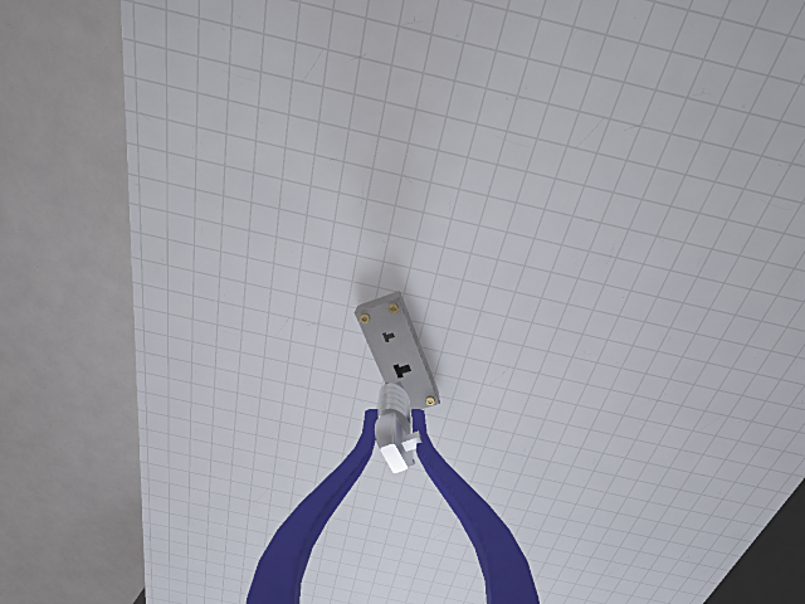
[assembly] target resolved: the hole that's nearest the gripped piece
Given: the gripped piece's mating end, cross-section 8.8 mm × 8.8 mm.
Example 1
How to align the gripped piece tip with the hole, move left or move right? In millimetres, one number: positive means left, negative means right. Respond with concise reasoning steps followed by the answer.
Tip at x=394, y=386, hole at x=402, y=369
Gap along the axis ≈ 26.8 mm
Pushed straight in, it lands at x=397, y=364
Its miss has a component of 6.3 px left
Scale that way ≈ 1.51 px/mm
Offset = 6.3 / 1.51 = 4.2 mm
Answer: -4.2
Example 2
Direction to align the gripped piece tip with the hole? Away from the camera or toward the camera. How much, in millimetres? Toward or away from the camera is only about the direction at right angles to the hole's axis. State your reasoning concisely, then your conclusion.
Tip at x=394, y=386, hole at x=402, y=369
Gap along the axis ≈ 26.8 mm
Pushed straight in, it lands at x=397, y=364
Its miss has a component of 4.8 px toward the camera
Scale that way ≈ 1.35 px/mm
Offset = 4.8 / 1.35 = 3.6 mm
Answer: 3.6 mm away
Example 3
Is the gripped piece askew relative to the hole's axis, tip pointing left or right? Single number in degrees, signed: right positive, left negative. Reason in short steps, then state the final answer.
Tip at x=394, y=386
50 mm back along its center line: x=394, y=449
If it were straight, that would be at x=388, y=447
The difference has a component of 5.7 px right
At about 2.28 px/mm, that's 5.7 / 2.28 = 2.5 mm
Its back end leans asin(2.5 / 50) = 3° that way, so its tip points left
Answer: -3
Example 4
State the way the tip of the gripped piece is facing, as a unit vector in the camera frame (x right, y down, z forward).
[0.00, -0.34, 0.94]
